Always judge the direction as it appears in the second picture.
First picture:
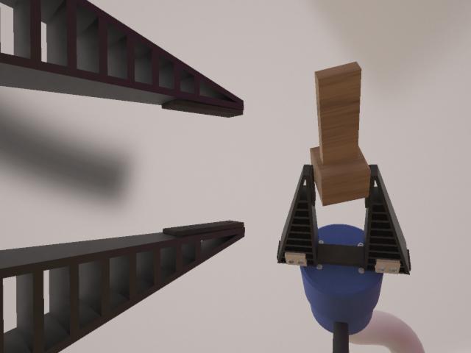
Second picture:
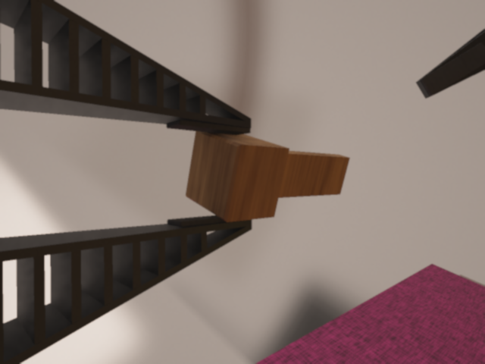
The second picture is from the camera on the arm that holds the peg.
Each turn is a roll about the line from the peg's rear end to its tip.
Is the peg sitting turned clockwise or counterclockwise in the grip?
clockwise
